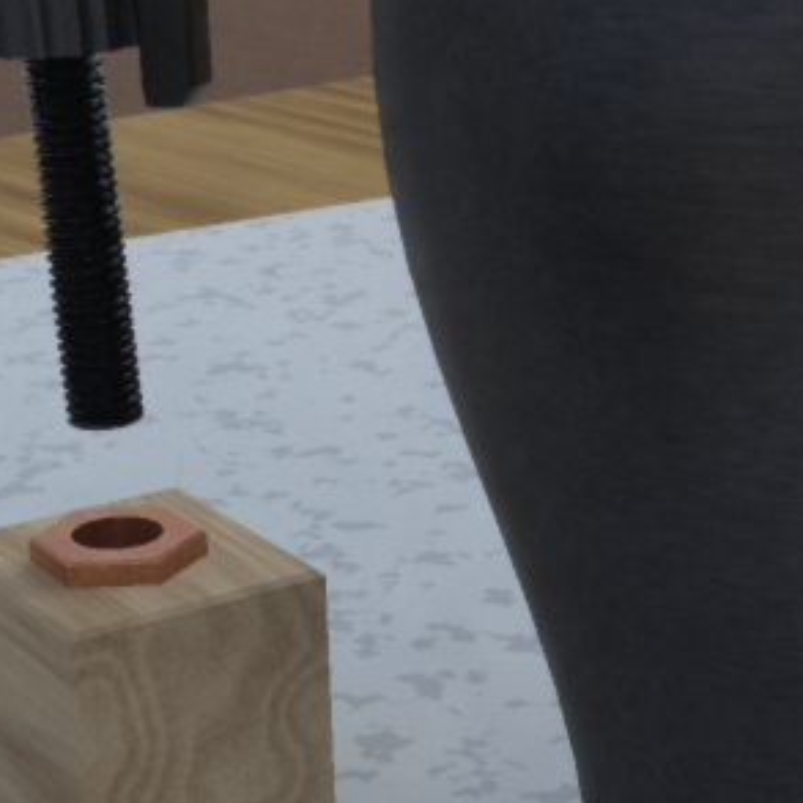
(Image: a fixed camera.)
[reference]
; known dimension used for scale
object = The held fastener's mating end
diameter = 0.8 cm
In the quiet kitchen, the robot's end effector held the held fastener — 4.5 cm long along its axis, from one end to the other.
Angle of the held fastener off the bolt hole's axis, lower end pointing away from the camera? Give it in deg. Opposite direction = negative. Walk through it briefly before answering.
If it were straight, the held fastener would be seen about 72° from end-on
It's seen about 73° from end-on
Its back end leans 73 - 72 = 1° farther from the camera, so its lower end points closer to the camera
Answer: -1
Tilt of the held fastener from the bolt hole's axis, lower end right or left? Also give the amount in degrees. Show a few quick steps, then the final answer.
Lower end at (106, 419)
30 mm back along its center line: (70, 120)
If it were straight, that would be at (81, 120)
The difference has a component of 11.7 px left
At about 10.6 px/mm, that's 11.7 / 10.6 = 1.1 mm
Its back end leans asin(1.1 / 30) = 2° that way, so its lower end points right
Answer: 2° right
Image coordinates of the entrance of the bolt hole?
(117, 532)
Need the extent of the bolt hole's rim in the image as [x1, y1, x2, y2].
[70, 516, 163, 549]
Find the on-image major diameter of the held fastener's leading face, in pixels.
77
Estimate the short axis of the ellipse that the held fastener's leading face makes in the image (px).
23
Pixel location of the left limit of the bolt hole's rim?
(70, 535)
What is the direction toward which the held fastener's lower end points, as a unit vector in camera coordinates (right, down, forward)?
[0.05, 0.92, 0.40]
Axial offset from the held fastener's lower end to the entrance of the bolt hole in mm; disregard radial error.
12.1 mm
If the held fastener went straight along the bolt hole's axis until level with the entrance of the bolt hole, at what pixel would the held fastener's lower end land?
(115, 531)
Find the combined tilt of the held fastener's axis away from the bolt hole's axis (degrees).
2
